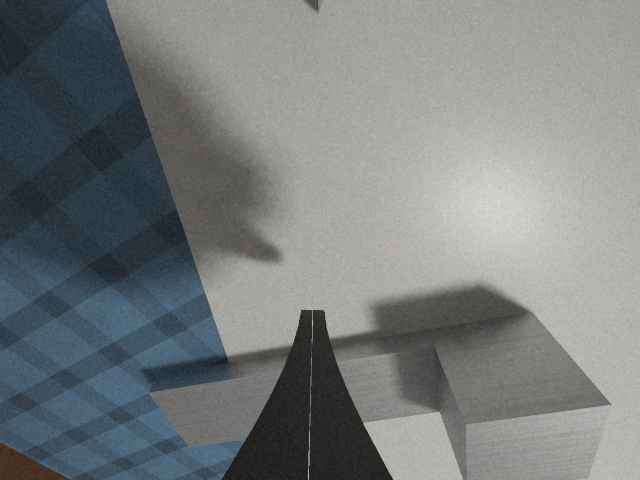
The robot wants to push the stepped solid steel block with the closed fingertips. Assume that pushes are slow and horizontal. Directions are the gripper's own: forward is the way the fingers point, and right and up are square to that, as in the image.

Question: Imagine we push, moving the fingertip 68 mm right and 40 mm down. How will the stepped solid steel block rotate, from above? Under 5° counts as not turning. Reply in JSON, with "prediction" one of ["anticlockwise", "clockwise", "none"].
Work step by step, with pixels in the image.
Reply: The push goes from (312, 314) to (490, 399).
In the image, it goes mostly right.
The center of mass is at (411, 395). Projected to the push's height, it's at (416, 413).
The push's line passes above the center of mass.
Pushing right, above the center of mass, turns it clockwise.
Answer: {"prediction": "clockwise"}

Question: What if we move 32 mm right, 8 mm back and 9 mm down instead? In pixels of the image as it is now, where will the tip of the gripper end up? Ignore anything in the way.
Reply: (415, 357)
